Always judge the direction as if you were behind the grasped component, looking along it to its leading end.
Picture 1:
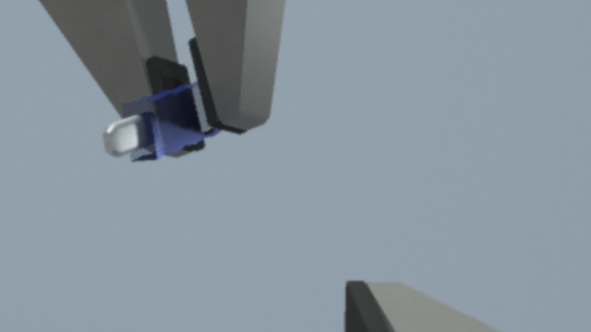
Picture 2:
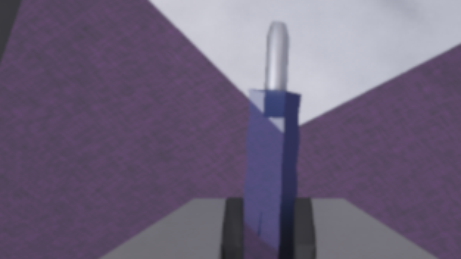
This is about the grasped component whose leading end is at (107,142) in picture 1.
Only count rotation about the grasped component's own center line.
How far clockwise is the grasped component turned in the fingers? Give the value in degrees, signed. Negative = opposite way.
-14.6
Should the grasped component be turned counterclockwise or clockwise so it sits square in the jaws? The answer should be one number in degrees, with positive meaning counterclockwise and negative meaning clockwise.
-14.6
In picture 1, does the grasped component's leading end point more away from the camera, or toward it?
toward
